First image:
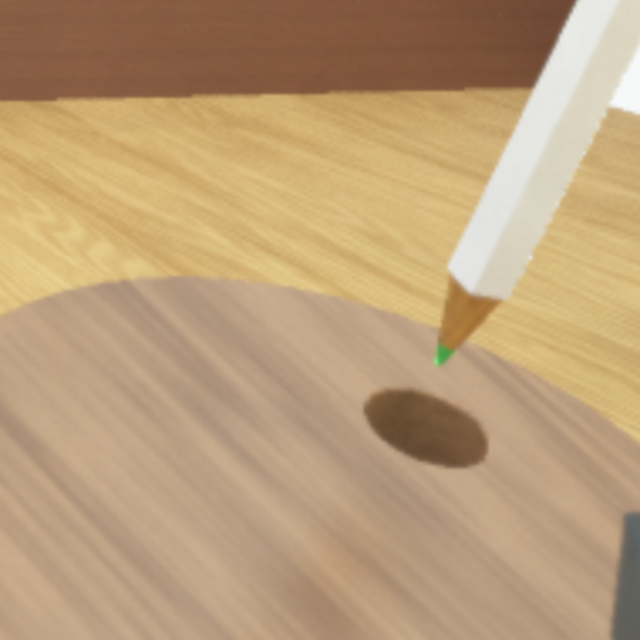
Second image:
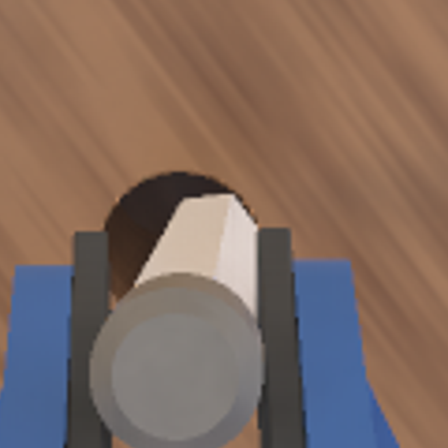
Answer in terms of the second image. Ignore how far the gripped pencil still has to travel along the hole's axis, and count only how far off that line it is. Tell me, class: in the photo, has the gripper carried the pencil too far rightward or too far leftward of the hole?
It has carried it too far rightward.
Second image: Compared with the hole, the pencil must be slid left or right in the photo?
Left
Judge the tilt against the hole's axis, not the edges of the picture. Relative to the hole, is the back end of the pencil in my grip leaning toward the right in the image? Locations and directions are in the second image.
No
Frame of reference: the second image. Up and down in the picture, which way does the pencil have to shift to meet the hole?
Down
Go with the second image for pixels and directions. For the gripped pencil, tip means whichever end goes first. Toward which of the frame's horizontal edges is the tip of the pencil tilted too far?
Toward the bottom edge
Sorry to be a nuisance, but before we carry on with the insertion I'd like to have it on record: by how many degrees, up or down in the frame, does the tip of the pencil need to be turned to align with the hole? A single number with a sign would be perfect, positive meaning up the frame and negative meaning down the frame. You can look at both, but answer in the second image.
+6.8°
